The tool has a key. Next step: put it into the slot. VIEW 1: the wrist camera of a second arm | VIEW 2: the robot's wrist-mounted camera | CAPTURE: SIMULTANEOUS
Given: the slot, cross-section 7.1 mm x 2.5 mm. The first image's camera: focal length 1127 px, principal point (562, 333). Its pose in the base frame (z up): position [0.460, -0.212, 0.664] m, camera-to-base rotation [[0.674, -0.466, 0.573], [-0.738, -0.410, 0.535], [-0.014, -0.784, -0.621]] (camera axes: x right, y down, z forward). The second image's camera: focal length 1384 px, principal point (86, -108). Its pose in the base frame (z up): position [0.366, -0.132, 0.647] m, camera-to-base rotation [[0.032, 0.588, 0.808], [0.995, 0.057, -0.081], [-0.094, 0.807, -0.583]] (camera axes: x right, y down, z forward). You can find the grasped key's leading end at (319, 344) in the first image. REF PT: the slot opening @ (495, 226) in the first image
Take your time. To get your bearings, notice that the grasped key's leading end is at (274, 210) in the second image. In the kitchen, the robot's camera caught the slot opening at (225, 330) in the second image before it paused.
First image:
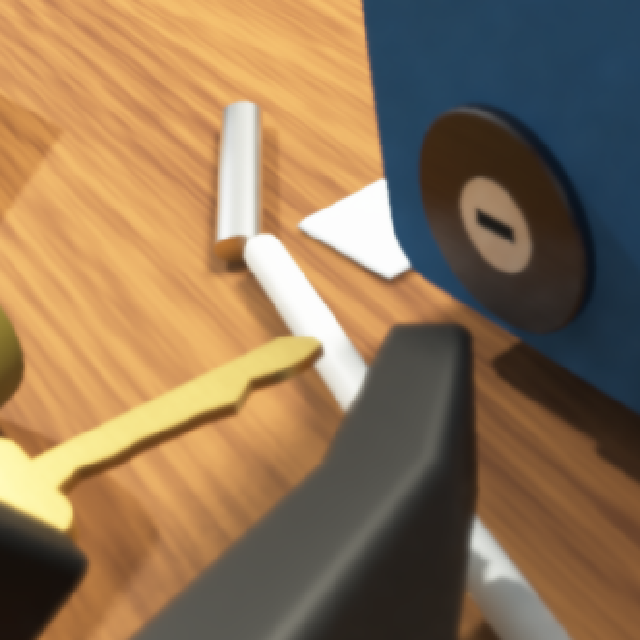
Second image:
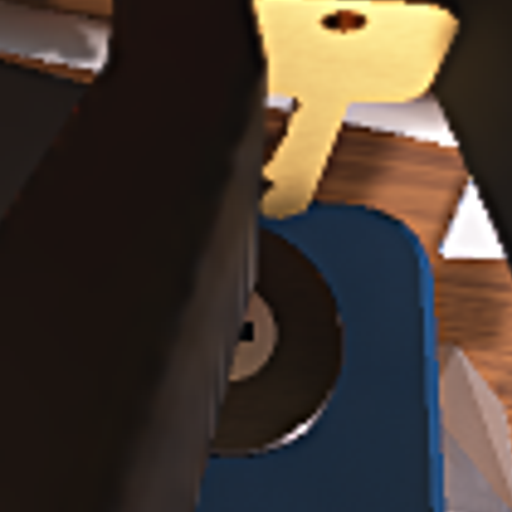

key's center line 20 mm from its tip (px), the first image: (161, 425)
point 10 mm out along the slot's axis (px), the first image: (432, 260)
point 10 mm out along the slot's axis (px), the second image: (232, 302)
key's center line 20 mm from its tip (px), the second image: (298, 138)
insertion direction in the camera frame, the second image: [0.00, 0.59, 0.81]
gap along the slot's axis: 25.0 mm
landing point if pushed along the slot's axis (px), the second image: (251, 288)
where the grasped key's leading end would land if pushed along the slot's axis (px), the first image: (480, 254)
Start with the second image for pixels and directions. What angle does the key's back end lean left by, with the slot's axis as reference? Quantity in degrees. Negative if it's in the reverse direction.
-1
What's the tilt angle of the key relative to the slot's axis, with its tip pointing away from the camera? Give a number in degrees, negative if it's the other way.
2
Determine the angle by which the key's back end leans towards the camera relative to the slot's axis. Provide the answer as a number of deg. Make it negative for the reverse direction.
2
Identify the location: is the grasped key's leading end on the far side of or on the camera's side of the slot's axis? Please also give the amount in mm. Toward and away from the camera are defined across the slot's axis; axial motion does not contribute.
6.3 mm to the far side
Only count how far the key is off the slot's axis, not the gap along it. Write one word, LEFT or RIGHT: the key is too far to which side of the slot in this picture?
RIGHT
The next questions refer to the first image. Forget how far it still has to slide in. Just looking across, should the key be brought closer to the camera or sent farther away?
closer
